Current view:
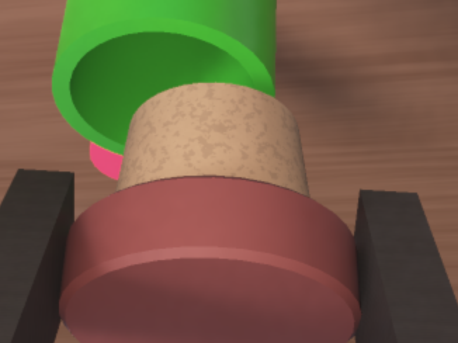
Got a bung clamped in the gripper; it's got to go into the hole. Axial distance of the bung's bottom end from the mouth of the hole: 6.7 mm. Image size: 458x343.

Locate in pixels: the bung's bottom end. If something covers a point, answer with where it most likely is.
[213, 135]
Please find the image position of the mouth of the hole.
[162, 97]
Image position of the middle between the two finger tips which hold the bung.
[213, 230]
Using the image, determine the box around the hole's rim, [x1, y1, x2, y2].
[69, 32, 256, 153]
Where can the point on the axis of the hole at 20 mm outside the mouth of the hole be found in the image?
[152, 199]
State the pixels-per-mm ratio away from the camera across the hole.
4.0
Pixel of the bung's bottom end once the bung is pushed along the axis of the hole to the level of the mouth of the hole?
[215, 103]
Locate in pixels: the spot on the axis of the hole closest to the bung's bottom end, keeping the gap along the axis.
[159, 129]
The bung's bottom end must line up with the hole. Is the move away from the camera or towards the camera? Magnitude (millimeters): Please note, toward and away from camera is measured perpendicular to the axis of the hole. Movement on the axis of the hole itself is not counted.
Towards, 0.3 mm
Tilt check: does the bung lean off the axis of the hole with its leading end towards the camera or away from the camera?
Towards
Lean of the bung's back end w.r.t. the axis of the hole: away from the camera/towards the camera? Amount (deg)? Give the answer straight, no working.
Away, 3 degrees
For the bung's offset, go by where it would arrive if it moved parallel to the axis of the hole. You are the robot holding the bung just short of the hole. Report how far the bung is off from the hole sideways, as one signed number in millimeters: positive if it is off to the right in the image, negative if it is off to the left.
+8.6 mm
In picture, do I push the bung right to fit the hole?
No
